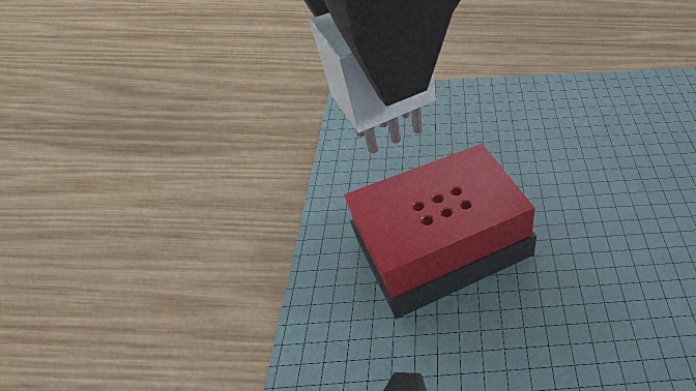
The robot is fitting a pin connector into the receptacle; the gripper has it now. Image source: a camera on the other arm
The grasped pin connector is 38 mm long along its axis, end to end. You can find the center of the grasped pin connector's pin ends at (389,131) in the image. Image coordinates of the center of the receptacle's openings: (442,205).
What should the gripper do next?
Swing the pin connector's upper end 2° to the left and 8° further from the camera, pivoting on its tip. Turn it 6° clockwise, as seen from its upper end. Shift the pin connector 13.3 mm to the right and 3.9 mm nearer to the camera. Then push it straight in.

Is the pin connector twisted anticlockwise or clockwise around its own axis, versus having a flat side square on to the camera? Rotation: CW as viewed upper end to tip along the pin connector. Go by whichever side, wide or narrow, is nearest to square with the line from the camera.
anticlockwise

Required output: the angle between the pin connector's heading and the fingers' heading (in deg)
8°

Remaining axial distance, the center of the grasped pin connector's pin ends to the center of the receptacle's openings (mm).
34.3 mm

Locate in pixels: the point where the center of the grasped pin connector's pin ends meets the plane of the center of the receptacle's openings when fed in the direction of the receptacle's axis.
(405,203)

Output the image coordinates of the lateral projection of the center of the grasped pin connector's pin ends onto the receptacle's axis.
(432,133)

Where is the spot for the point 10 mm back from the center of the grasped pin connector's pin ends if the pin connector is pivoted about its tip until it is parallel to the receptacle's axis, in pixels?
(383,105)

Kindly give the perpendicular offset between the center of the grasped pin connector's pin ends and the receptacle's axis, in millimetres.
13.9 mm
